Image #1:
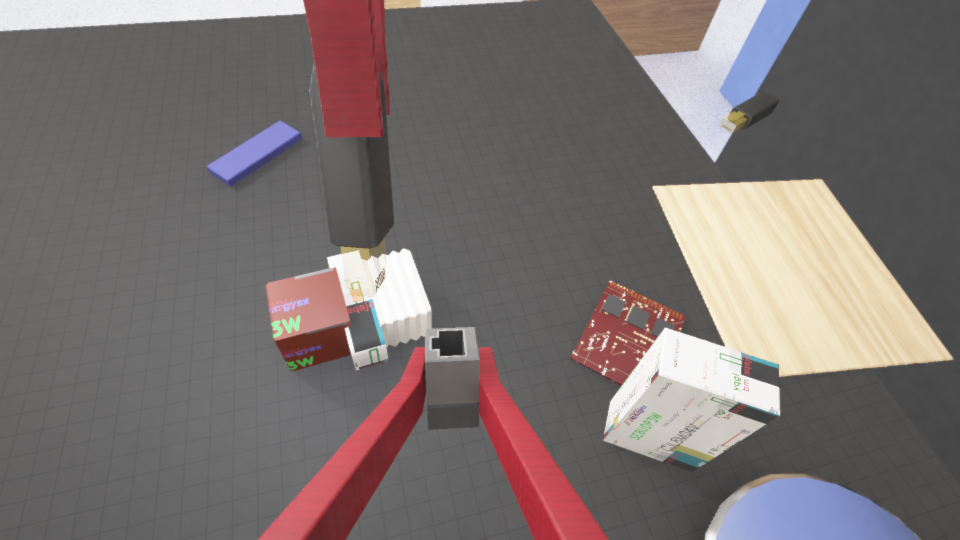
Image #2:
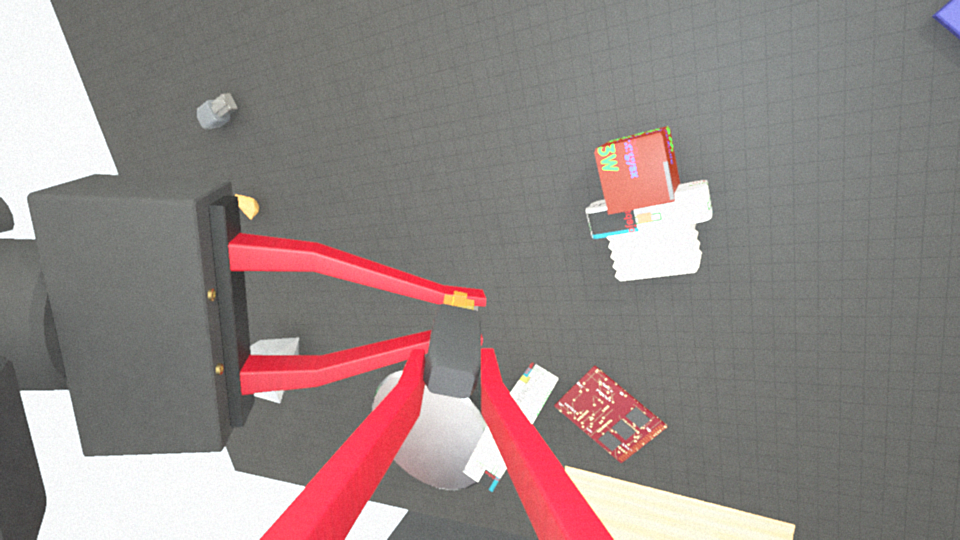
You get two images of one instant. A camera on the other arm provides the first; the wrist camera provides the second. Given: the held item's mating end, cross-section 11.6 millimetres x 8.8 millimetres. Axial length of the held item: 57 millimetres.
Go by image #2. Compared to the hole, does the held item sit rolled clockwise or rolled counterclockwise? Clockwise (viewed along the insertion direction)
clockwise
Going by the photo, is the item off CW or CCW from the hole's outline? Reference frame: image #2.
It's off 13° CW.
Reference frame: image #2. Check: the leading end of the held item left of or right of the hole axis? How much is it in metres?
0.0021 m left
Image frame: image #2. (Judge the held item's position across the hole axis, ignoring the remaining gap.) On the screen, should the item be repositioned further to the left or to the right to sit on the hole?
It should be repositioned further to the right.
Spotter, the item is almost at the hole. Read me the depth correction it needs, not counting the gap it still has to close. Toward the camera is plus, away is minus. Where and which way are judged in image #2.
-21.6 mm
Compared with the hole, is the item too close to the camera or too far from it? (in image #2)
Too close
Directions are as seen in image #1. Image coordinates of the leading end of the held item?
(369, 285)
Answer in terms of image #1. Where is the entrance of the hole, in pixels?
(451, 342)
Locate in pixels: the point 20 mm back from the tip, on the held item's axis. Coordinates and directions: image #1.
(361, 215)
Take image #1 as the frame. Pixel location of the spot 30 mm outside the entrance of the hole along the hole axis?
(449, 249)
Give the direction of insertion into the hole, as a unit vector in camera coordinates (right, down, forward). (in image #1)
[-0.01, 0.88, 0.48]
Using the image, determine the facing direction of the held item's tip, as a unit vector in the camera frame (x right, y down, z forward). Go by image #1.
[-0.01, 0.88, 0.48]
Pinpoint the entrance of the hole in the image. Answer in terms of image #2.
(460, 330)
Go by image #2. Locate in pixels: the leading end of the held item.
(457, 304)
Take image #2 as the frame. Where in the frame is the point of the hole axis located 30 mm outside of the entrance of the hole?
(458, 365)
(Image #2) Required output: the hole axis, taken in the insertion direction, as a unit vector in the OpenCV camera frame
[-0.01, -0.34, 0.94]
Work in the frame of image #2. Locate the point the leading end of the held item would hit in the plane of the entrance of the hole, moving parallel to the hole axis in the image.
(459, 285)
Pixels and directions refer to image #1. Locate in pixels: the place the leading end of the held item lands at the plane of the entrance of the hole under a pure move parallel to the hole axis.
(375, 346)
